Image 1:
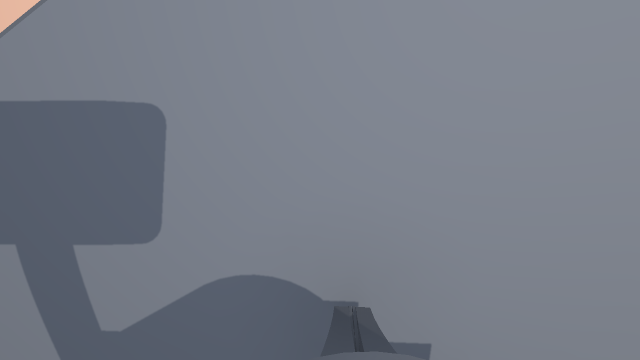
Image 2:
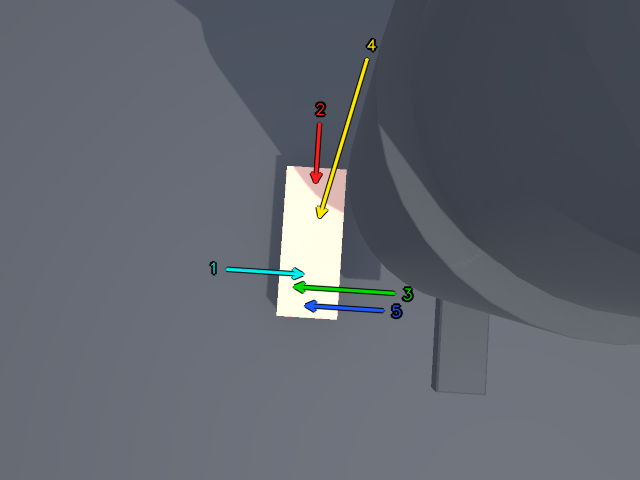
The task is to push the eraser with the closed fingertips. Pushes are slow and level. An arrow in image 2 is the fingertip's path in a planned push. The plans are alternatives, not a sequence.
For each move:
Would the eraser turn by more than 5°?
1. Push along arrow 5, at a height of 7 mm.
Yes
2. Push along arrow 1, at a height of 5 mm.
Yes
